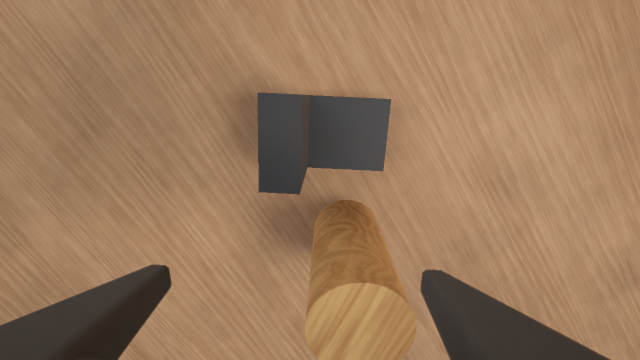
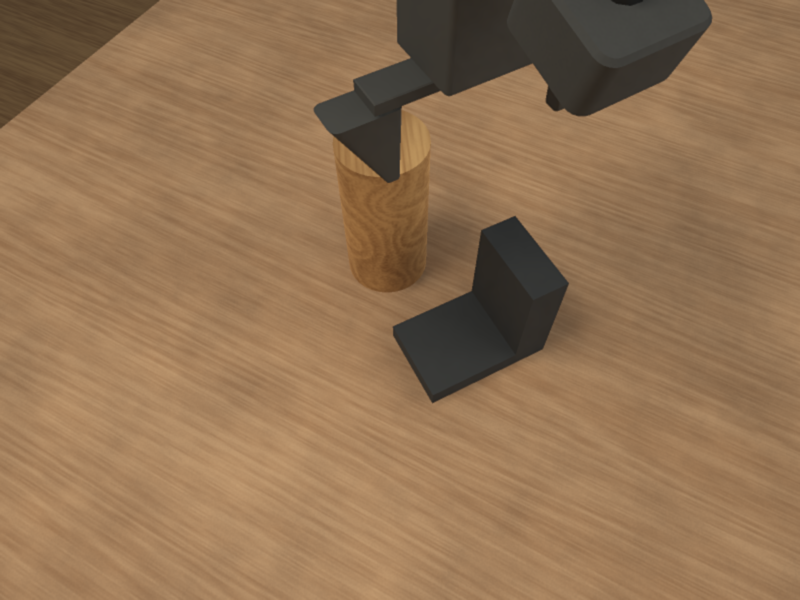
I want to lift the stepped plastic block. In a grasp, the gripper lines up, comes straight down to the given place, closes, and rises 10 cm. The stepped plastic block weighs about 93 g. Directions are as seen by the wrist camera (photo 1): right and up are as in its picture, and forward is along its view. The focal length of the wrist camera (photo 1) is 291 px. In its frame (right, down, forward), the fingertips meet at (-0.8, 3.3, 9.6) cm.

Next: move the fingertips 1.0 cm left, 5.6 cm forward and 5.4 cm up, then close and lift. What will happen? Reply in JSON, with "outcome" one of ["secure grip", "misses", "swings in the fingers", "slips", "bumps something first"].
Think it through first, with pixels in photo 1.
Open fingertips: (206, 139) and (365, 140)
Their height above the table: 5.9 cm
Way in: clear.
The fingers overlap it by 1.1 cm from their tips.
Width at the pads: 2.0 cm
Once gripped, the pads press on it head-on.
Weight: about 93 g
Center of mass: (307, 135), 1.1 cm horizontally from the middle of where it's gripped
The pads can hold that.
Answer: {"outcome": "secure grip"}
